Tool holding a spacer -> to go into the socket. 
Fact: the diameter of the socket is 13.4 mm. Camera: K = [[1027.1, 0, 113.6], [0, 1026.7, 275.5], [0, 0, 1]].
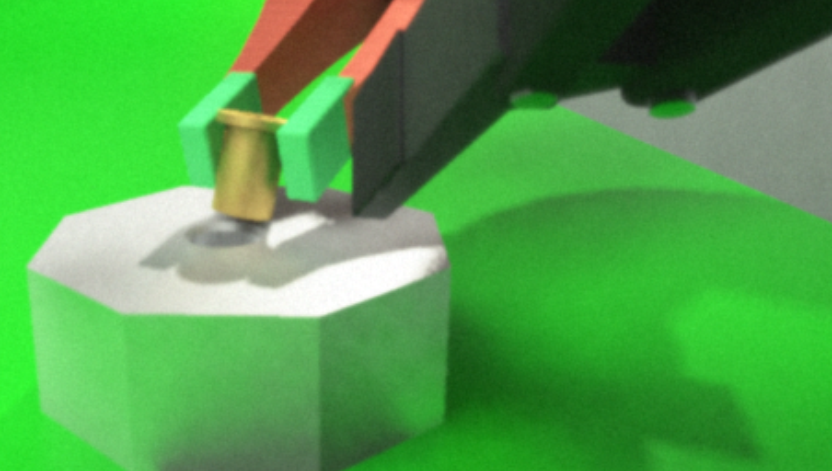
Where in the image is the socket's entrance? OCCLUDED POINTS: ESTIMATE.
(224, 234)
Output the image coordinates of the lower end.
(241, 213)
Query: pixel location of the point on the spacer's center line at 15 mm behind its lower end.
(255, 139)
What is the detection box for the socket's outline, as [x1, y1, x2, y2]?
[190, 224, 258, 245]
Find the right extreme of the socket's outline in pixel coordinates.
(258, 233)
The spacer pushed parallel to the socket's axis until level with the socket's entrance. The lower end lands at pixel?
(241, 223)
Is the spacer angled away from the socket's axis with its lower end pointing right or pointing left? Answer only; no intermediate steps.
Left
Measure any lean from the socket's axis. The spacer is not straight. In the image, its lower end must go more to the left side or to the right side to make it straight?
right
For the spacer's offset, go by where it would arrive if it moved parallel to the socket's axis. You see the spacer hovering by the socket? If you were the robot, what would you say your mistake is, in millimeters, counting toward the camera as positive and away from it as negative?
-6.9 mm
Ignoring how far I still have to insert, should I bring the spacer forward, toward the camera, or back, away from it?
I should bring it forward.
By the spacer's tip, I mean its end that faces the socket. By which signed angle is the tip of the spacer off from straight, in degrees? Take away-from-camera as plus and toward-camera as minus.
-9°
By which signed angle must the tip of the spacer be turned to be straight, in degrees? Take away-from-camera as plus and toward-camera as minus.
+9°
